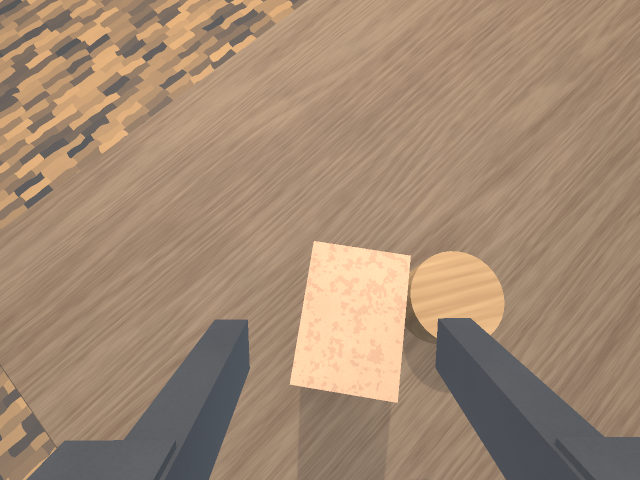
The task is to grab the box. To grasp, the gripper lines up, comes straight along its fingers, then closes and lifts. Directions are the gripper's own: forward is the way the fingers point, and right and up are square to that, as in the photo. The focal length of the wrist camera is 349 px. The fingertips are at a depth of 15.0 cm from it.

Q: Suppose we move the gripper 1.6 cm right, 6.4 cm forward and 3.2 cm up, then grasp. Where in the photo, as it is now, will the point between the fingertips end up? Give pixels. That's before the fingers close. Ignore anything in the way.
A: [362, 244]

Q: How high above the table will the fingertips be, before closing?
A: 6.8 cm

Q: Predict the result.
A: It's held firmly, and lifts cleanly.

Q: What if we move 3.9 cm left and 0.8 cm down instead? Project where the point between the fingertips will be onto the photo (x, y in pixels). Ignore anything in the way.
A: [251, 360]

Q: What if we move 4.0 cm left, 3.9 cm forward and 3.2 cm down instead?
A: [265, 366]

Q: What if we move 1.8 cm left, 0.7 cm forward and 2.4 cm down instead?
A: [302, 384]

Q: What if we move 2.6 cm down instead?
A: [342, 398]

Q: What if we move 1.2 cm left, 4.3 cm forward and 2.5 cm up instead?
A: [315, 263]

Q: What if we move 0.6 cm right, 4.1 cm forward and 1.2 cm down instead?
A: [348, 329]

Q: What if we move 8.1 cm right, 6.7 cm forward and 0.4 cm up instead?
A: [466, 286]

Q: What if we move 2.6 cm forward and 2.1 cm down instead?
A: [338, 358]
